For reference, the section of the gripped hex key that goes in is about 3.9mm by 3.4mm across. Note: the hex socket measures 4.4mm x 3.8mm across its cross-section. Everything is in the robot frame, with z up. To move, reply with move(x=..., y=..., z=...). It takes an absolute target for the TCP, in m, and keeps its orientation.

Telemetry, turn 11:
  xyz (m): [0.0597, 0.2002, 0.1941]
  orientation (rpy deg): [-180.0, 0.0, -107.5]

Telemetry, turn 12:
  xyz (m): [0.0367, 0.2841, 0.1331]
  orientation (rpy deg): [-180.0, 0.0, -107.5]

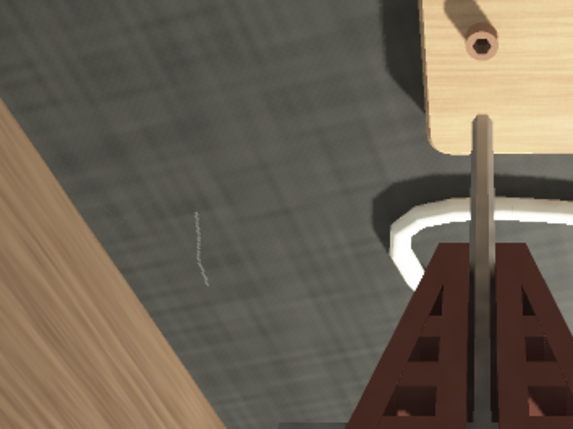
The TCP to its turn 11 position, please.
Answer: move(x=0.0597, y=0.2002, z=0.1941)
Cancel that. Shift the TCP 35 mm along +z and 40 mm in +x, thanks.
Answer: move(x=0.0767, y=0.2841, z=0.1681)
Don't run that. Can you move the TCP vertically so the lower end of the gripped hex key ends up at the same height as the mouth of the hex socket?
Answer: move(x=0.0367, y=0.2841, z=0.1025)
